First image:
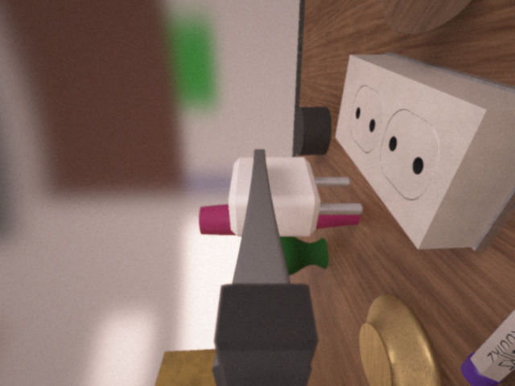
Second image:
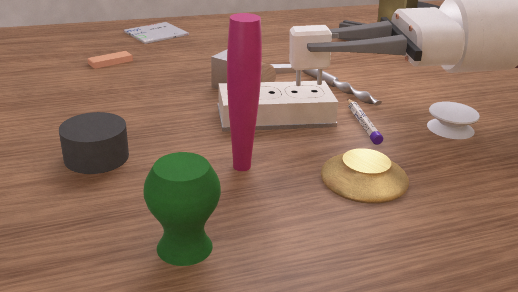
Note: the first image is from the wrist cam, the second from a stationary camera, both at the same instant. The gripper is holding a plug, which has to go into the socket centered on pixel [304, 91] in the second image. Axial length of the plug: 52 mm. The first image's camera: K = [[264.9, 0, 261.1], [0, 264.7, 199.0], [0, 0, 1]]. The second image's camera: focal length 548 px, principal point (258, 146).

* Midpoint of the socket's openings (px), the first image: (404, 154)
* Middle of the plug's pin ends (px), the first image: (354, 194)
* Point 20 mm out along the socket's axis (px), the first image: (352, 154)
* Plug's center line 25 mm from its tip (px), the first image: (295, 194)
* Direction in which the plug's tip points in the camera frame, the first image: [1.00, 0.00, 0.00]
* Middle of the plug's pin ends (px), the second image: (308, 85)
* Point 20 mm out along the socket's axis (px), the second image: (306, 71)
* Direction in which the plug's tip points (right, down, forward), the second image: [0.02, 0.86, 0.50]
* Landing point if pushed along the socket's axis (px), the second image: (307, 100)
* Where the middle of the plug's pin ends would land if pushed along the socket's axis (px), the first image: (388, 193)
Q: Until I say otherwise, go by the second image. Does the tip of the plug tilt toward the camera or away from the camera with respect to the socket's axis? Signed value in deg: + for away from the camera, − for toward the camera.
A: 1
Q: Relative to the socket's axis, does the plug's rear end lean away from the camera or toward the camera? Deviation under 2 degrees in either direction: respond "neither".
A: neither
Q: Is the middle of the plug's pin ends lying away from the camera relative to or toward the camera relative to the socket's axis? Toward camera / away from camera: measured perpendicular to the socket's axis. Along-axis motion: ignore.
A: Toward
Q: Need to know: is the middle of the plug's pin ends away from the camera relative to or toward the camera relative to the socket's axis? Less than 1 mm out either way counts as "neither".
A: Toward
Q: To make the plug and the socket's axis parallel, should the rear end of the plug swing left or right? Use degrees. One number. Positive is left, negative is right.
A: -3
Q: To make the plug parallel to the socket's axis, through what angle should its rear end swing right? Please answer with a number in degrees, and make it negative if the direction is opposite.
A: 3
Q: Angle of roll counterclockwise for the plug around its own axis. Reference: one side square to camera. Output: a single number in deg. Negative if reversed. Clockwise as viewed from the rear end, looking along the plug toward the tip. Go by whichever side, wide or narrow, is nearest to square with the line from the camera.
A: 11
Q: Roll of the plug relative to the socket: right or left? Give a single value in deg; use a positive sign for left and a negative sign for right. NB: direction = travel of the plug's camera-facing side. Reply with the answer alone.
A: 3
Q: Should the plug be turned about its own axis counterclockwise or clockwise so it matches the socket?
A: Counterclockwise
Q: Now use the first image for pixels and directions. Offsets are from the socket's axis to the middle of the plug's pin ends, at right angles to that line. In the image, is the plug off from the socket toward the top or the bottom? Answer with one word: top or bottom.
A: bottom
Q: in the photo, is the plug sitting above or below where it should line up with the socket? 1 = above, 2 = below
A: 2
